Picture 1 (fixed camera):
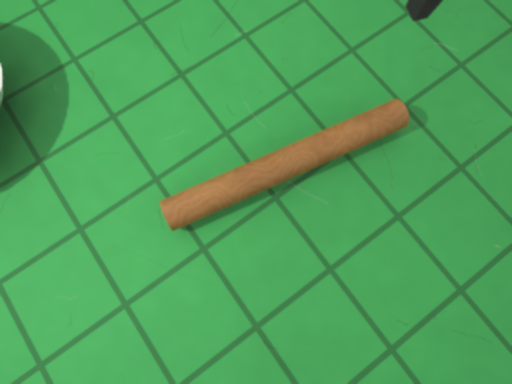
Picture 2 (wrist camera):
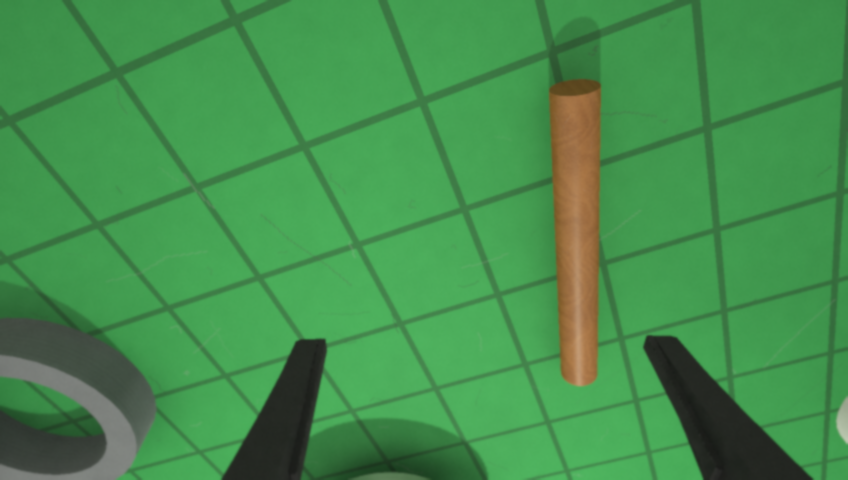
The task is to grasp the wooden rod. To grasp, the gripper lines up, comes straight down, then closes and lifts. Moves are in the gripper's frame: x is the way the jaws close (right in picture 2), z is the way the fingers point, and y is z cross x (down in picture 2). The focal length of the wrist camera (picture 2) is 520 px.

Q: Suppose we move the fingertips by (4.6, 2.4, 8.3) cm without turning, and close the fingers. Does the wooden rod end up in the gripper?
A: No
